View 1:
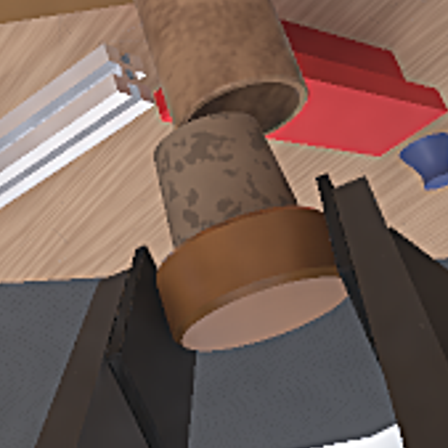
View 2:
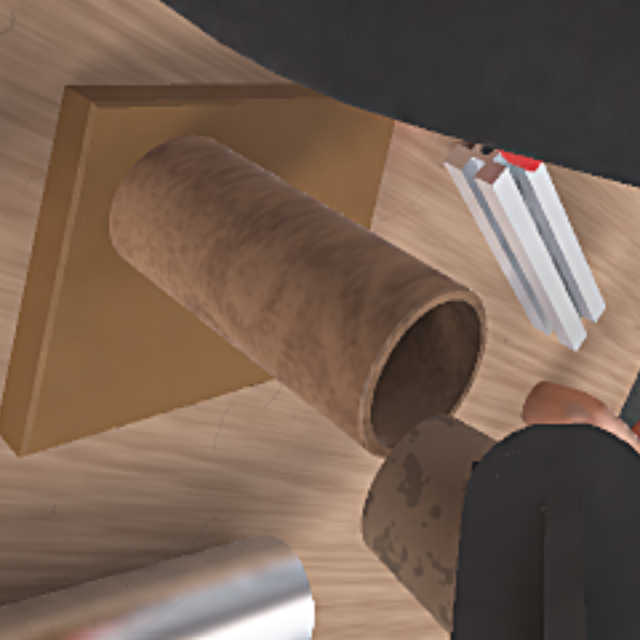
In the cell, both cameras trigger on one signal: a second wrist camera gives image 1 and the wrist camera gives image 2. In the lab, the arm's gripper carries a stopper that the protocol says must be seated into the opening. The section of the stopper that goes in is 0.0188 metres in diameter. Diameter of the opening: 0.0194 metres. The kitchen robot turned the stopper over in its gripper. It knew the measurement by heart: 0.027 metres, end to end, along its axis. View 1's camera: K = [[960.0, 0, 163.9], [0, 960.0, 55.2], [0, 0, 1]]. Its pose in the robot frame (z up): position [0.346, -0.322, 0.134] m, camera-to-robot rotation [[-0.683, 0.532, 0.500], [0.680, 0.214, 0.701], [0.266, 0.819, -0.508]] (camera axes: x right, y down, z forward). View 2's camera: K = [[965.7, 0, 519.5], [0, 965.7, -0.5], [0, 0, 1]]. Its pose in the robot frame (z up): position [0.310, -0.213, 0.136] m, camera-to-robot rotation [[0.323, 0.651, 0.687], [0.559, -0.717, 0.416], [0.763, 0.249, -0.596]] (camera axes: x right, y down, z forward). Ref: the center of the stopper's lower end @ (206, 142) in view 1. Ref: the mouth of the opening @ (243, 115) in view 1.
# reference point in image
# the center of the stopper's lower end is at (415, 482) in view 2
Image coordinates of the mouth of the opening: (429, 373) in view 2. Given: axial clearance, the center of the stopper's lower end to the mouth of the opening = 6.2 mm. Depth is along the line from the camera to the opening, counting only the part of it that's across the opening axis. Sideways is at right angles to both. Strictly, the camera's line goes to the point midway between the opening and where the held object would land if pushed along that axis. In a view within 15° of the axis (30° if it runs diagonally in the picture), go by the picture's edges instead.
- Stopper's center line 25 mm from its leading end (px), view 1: (261, 298)
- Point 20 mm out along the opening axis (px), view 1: (284, 228)
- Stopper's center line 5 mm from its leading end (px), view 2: (446, 506)
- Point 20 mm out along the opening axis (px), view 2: (554, 458)
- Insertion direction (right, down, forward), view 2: [-0.76, -0.25, 0.60]
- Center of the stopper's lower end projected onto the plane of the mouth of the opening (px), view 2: (379, 454)
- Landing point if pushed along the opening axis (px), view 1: (194, 106)

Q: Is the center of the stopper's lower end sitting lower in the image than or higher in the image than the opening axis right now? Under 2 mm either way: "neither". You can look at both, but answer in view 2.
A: Lower

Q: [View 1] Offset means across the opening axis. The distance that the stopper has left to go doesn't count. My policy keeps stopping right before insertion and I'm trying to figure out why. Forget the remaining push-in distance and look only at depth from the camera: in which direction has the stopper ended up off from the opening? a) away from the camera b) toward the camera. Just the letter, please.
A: b

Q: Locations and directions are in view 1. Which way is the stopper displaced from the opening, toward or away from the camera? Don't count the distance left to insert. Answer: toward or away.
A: toward
